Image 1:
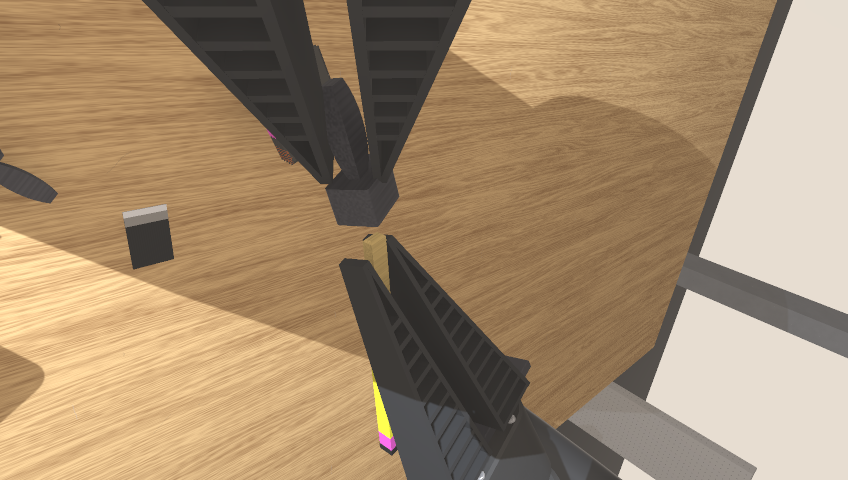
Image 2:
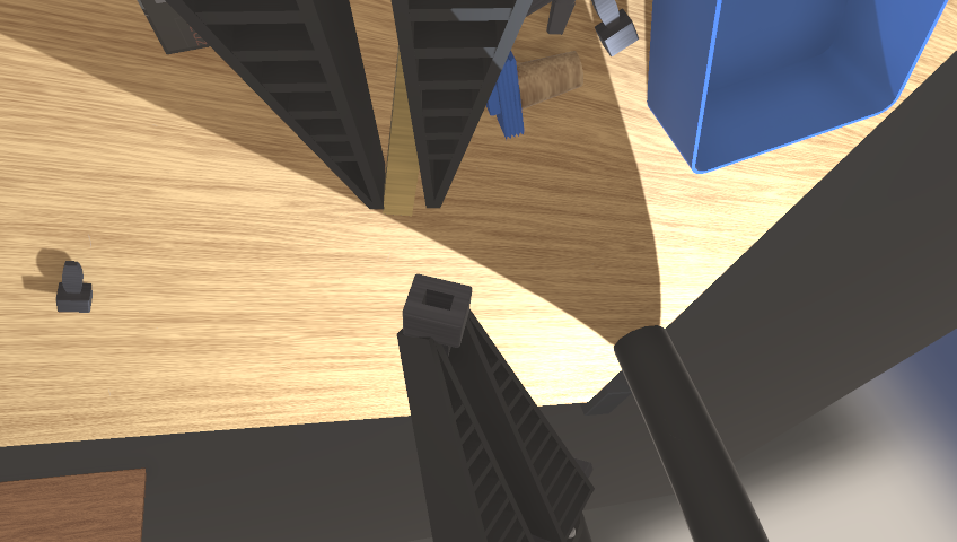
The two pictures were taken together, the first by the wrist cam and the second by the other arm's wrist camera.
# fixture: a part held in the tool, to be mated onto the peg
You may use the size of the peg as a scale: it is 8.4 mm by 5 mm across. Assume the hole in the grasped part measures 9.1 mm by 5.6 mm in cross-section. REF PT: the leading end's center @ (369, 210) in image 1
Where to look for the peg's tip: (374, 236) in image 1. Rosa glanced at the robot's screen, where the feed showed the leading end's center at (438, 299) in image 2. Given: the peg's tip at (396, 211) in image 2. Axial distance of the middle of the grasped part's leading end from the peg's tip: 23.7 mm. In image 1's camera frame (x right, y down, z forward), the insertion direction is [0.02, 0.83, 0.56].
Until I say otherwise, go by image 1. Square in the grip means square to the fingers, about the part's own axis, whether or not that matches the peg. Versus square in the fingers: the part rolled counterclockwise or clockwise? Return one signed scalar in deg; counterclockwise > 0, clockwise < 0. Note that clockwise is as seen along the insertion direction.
-22
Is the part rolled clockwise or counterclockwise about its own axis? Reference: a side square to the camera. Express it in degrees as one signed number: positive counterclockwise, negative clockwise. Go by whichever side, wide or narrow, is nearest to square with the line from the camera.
-33
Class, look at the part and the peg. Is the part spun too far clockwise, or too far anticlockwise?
anticlockwise
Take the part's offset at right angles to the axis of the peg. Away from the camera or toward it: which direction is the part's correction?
Away from the camera.
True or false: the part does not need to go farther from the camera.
False
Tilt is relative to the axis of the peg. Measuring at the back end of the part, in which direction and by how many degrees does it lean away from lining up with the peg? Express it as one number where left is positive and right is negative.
+9°
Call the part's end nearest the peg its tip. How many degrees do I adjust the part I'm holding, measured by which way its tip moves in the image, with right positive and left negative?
-9°
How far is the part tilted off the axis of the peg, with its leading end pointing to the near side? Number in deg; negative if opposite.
0
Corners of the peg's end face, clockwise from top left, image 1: (365, 239), (376, 231), (382, 234), (371, 241)
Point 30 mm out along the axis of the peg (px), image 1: (367, 167)
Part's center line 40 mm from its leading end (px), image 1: (335, 97)
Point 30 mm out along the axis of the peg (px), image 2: (388, 276)
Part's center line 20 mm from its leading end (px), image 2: (436, 329)
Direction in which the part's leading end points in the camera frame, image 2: [0.08, -0.55, -0.83]
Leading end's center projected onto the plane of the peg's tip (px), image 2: (450, 248)
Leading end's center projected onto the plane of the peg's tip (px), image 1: (374, 266)
